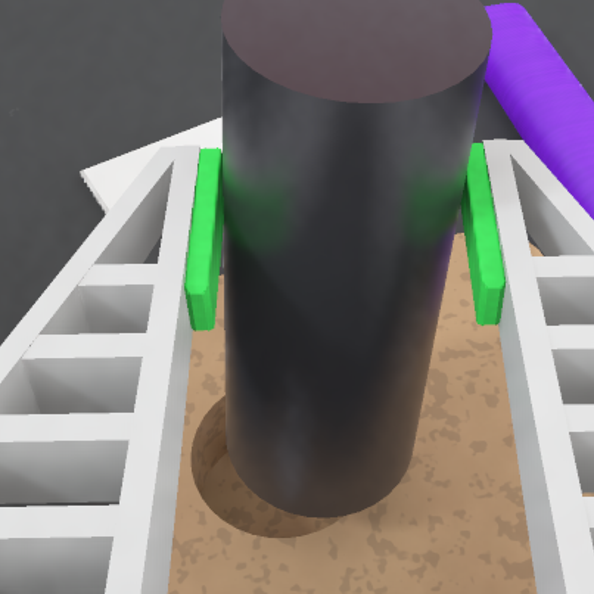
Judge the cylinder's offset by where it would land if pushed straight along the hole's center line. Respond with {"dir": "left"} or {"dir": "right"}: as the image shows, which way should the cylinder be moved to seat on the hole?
{"dir": "left"}

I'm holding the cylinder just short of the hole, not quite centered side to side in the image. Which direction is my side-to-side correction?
Leftward.

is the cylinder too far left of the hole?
no

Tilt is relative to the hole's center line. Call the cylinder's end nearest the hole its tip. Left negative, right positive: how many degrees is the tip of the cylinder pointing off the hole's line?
-3°

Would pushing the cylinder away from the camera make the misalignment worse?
No

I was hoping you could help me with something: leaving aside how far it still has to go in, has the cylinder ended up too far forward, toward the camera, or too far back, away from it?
forward

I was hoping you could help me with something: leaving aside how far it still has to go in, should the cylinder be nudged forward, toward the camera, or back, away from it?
back
